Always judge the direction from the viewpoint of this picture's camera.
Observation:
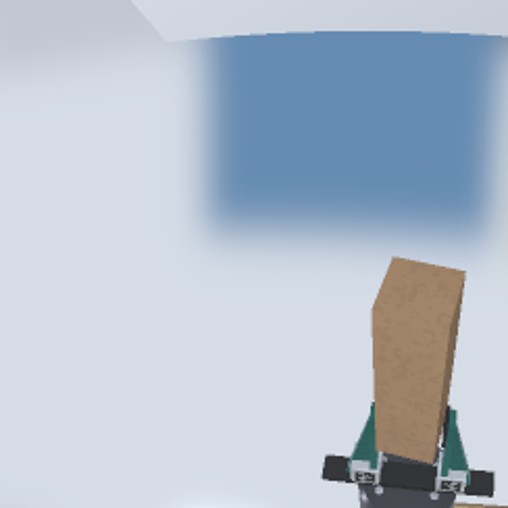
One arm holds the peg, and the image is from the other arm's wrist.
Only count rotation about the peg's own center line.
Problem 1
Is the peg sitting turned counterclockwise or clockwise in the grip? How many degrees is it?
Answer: 9 deg clockwise
